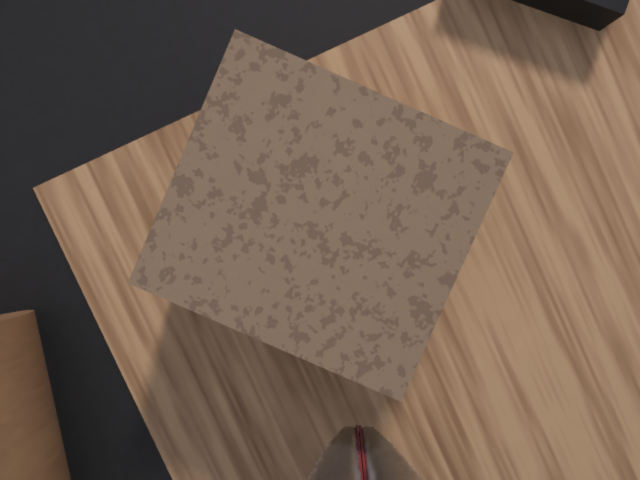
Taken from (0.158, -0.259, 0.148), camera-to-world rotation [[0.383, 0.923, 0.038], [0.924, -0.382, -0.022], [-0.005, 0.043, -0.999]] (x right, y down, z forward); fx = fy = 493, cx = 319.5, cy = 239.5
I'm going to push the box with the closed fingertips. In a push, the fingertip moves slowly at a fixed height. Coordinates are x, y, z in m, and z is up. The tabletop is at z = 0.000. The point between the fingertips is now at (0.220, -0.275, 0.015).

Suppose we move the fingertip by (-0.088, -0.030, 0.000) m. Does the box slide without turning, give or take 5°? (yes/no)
no
